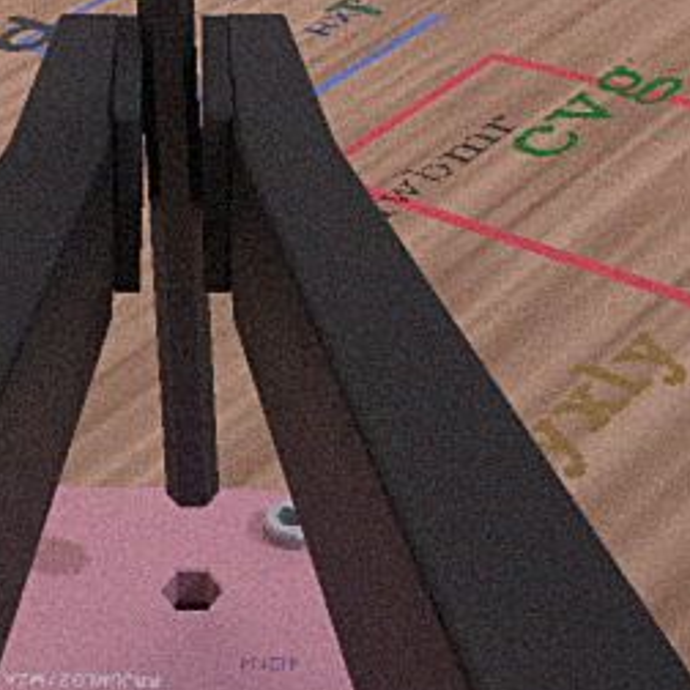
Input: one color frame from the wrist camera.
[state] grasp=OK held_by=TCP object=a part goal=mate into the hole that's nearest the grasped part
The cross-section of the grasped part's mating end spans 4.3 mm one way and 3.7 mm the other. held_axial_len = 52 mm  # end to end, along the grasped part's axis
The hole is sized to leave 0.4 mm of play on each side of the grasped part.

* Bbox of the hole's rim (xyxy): [162, 569, 220, 608]

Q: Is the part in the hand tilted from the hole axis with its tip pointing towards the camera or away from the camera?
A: Towards

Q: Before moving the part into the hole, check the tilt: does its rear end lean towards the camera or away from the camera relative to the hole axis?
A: Away
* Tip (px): (193, 495)
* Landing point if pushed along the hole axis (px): (192, 587)
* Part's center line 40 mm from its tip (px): (166, 26)

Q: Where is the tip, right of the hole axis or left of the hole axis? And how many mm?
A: Right, 0.1 mm
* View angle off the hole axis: 49°

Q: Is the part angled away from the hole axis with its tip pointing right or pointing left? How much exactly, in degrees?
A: Right, 3°

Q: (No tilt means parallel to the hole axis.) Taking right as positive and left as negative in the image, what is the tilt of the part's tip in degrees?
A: 3°
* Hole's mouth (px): (191, 588)
